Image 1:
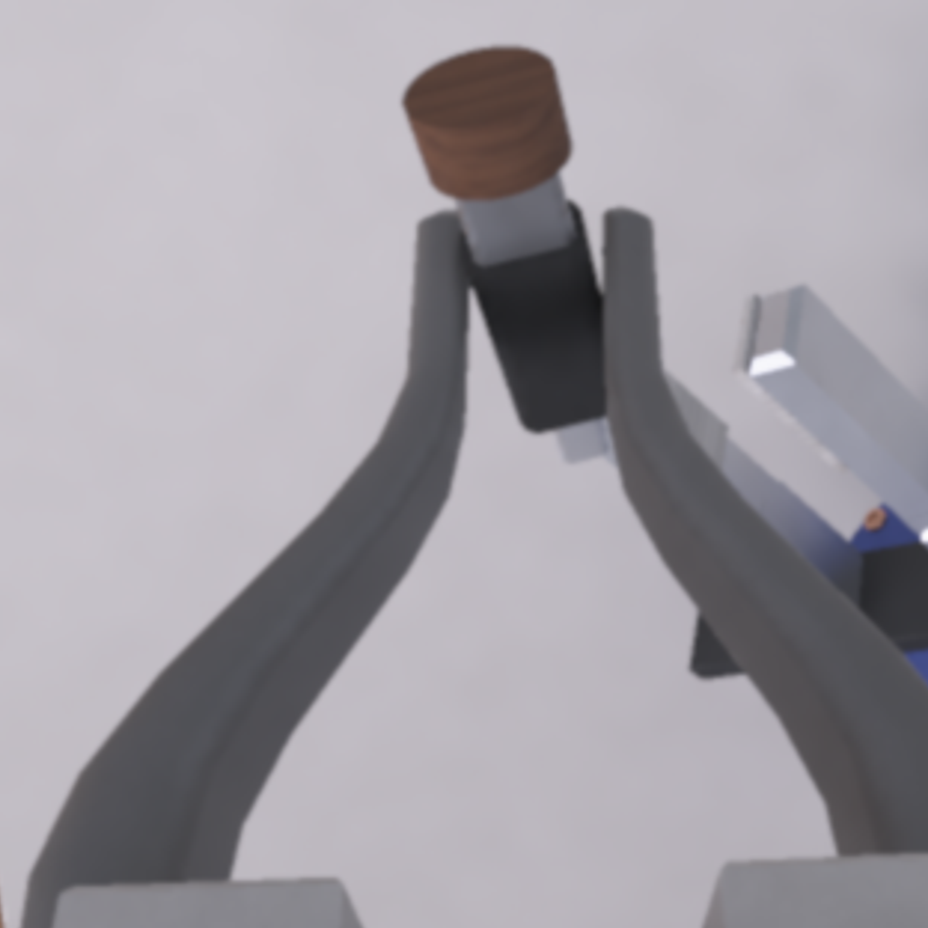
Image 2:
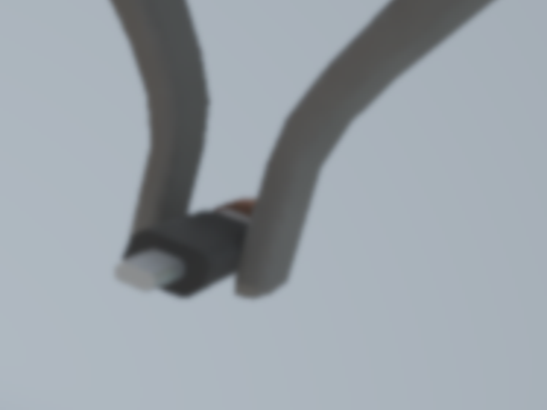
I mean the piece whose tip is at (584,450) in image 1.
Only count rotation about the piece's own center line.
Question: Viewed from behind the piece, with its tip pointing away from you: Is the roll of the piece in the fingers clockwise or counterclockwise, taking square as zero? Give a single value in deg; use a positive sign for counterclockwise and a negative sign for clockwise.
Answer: 9.9
